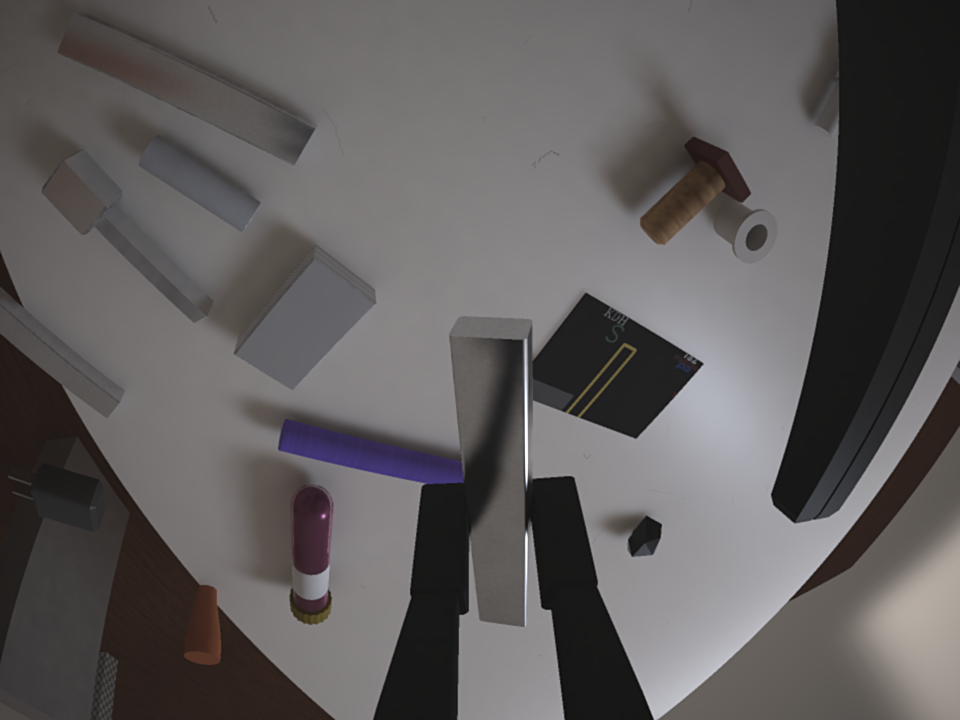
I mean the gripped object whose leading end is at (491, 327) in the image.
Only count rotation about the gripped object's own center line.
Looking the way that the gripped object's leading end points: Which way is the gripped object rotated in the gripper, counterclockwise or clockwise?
counterclockwise
